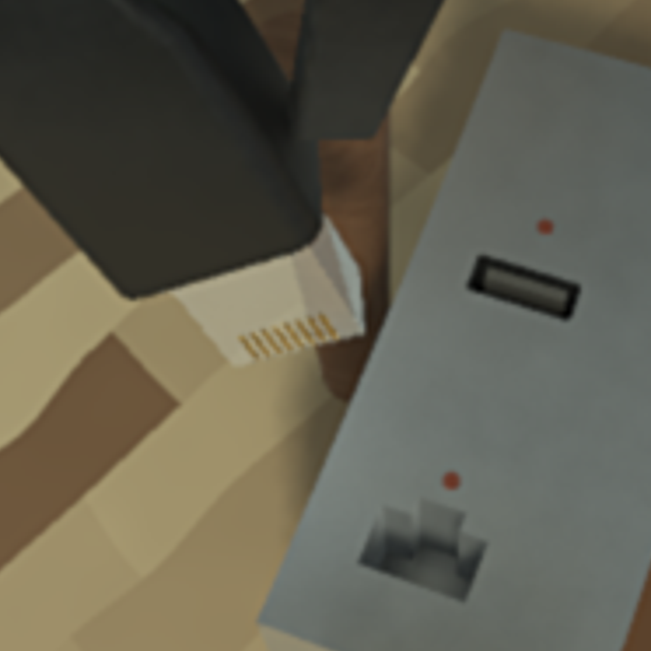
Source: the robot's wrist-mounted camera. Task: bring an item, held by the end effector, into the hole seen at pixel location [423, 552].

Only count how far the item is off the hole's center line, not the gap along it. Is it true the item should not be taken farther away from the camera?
Yes
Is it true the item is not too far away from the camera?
No
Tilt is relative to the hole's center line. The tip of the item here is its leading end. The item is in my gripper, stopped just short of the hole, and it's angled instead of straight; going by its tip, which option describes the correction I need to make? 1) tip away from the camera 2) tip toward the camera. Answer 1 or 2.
1
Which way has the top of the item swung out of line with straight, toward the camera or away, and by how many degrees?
Away from the camera, 9°
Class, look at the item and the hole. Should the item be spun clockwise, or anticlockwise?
clockwise
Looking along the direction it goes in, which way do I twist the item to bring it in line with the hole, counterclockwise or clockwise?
Twist it 26° clockwise.
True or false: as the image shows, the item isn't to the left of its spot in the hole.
False
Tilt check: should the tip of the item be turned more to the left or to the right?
left
